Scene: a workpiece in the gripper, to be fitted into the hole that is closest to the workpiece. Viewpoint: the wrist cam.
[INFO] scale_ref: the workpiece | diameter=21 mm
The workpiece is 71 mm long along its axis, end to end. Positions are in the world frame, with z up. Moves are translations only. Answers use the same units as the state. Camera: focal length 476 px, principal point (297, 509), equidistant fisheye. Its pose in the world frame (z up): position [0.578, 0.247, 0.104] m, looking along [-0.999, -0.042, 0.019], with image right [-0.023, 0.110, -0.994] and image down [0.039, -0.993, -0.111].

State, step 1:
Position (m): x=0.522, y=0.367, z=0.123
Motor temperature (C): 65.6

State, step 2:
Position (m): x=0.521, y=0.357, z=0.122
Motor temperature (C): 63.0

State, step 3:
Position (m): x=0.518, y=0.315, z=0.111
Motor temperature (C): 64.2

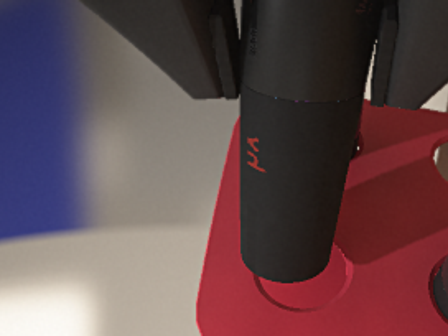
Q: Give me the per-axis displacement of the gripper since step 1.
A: x=-0.004, y=-0.052, z=-0.012
